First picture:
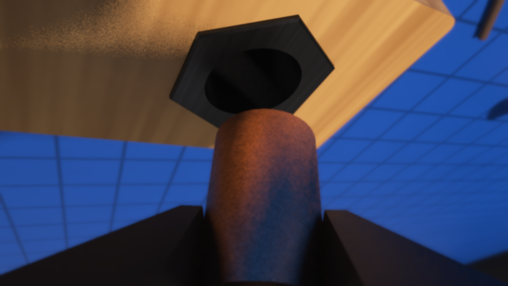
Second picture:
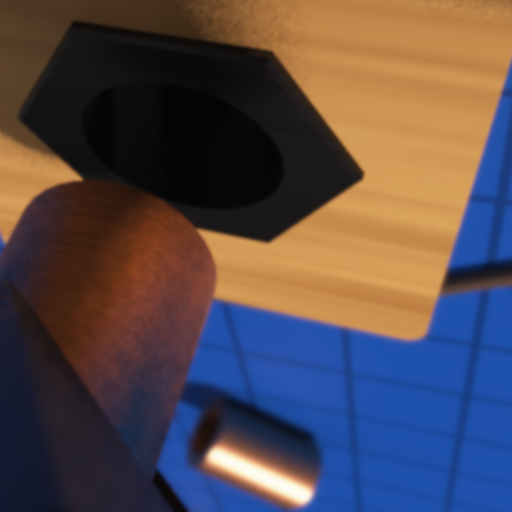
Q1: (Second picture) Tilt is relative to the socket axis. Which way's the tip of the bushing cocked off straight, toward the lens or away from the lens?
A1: Away
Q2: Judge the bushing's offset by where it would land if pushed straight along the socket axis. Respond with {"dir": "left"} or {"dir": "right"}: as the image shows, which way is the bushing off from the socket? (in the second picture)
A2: {"dir": "left"}
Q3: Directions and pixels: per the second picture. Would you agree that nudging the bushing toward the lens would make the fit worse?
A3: No
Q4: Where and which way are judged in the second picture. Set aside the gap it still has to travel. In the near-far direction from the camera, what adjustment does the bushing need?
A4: Move it nearer the camera.
